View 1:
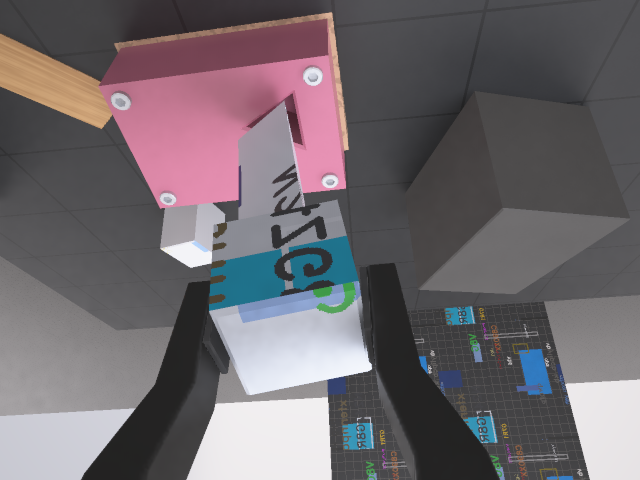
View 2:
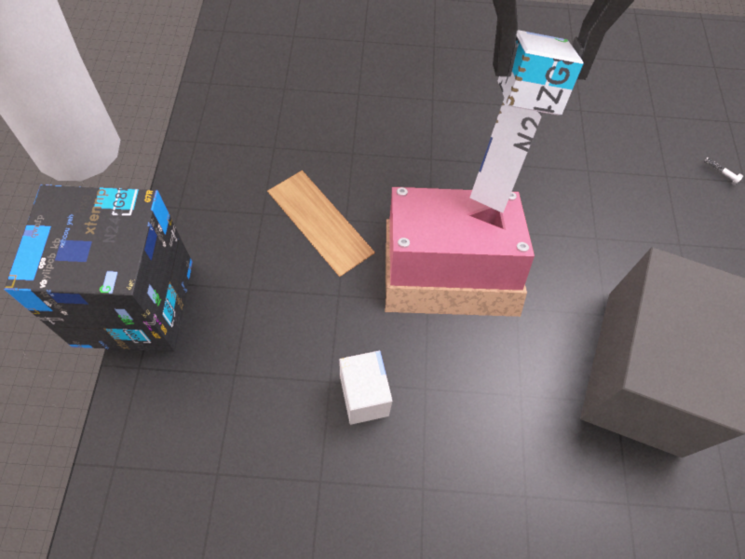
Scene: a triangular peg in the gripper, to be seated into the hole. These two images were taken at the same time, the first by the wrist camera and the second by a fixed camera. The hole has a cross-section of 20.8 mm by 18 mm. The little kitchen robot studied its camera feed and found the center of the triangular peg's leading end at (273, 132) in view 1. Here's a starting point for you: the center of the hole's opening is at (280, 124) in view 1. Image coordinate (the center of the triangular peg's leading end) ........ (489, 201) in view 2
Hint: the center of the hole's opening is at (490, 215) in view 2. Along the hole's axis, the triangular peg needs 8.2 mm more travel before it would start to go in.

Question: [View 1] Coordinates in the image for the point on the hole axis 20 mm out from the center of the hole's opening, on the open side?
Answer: (276, 160)

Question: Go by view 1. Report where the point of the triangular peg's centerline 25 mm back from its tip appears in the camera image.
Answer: (277, 174)

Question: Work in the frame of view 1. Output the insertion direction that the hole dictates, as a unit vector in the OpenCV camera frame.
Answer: [0.00, -0.73, 0.69]

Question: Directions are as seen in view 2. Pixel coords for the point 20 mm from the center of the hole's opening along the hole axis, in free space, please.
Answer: (497, 186)

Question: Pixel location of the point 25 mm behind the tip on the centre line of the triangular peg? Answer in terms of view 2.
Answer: (504, 161)

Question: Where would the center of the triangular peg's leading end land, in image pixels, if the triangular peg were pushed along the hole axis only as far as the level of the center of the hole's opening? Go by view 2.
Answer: (487, 212)

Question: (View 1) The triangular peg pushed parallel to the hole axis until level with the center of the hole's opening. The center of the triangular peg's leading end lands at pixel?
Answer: (274, 118)

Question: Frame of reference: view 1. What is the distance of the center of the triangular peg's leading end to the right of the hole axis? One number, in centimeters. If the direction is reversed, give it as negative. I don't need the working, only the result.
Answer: -0.21

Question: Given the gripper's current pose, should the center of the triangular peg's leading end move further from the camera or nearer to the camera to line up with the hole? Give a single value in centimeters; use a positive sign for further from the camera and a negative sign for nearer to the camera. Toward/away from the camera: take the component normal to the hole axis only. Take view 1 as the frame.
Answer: +0.18

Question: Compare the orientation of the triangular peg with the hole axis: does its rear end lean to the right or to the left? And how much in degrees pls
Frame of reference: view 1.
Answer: right, 6°

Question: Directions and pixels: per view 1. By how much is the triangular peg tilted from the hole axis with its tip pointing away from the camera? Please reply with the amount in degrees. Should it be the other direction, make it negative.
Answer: +8

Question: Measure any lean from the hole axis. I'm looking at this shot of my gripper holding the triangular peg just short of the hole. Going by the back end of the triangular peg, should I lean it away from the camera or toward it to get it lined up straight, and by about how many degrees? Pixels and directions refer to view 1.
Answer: Away from the camera, 8°

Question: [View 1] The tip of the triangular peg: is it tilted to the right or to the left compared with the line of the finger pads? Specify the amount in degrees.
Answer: left, 8°

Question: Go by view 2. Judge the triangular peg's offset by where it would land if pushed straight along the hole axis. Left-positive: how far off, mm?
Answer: 2.1 mm

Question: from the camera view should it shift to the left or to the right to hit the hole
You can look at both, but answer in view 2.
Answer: to the right
